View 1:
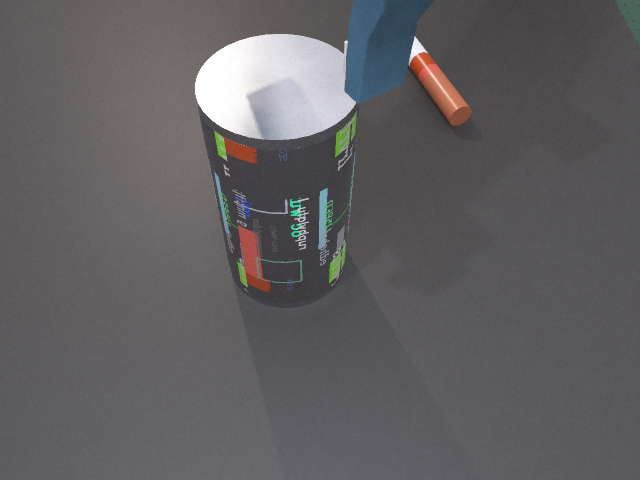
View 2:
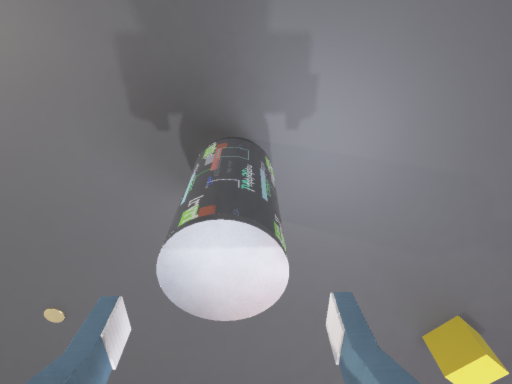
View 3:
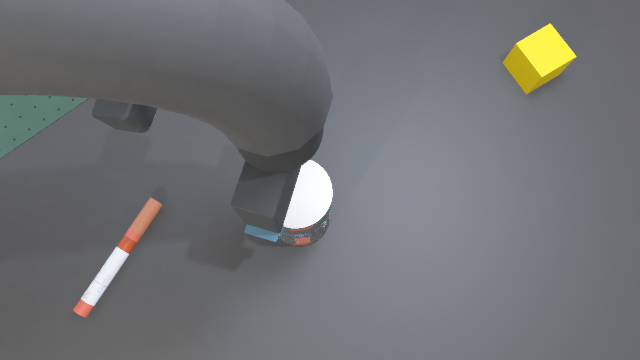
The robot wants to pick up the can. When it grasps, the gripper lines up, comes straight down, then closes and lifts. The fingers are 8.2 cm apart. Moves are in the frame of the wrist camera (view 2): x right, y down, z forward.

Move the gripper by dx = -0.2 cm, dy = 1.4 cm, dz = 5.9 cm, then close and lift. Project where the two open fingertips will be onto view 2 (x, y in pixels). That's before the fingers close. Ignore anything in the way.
(165, 297) and (302, 294)

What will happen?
It slips out as the fingers close.
